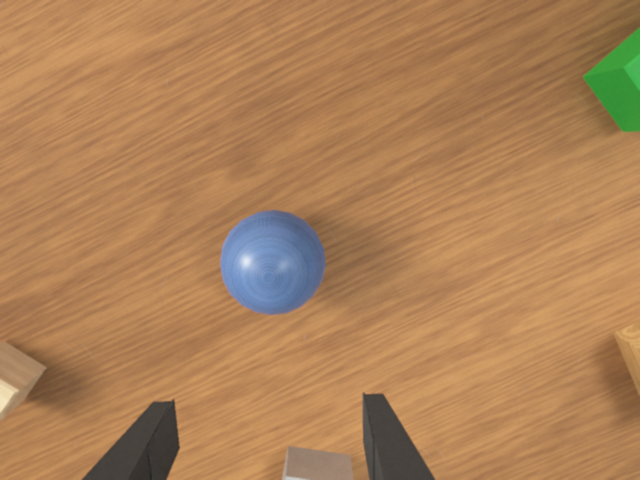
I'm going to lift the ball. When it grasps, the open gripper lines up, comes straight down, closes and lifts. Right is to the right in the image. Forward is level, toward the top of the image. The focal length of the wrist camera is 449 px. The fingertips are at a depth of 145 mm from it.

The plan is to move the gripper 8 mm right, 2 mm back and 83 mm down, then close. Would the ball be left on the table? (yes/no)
yes

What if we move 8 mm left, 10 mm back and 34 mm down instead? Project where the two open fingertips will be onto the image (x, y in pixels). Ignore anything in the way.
(182, 394) and (331, 389)

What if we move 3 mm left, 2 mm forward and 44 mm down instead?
(201, 354) and (344, 349)
